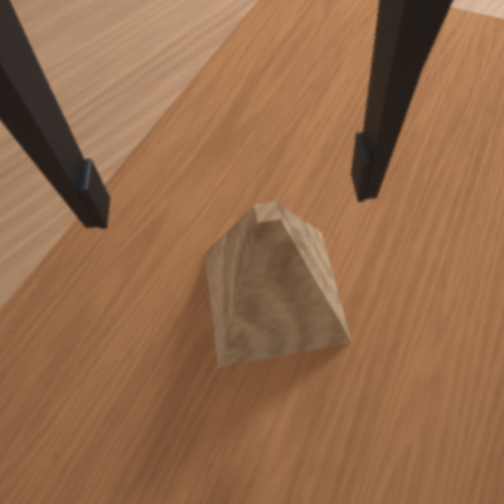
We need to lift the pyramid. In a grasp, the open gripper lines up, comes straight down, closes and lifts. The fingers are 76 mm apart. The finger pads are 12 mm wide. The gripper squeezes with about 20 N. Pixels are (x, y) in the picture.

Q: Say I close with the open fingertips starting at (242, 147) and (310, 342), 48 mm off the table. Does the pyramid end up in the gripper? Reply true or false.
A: true
